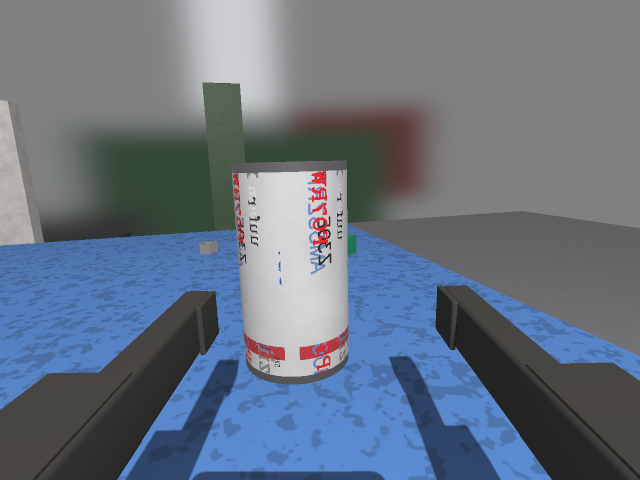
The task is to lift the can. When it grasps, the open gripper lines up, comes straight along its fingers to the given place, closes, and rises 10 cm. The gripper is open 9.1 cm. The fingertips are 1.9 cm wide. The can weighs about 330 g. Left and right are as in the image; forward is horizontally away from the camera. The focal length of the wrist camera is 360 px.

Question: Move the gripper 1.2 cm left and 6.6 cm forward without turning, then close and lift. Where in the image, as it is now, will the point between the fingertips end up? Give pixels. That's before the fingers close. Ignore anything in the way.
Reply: [304, 266]

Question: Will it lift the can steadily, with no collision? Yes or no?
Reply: Yes

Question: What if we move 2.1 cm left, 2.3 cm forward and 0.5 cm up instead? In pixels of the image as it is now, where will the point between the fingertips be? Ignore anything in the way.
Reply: [281, 280]

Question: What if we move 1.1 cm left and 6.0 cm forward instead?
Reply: [306, 269]
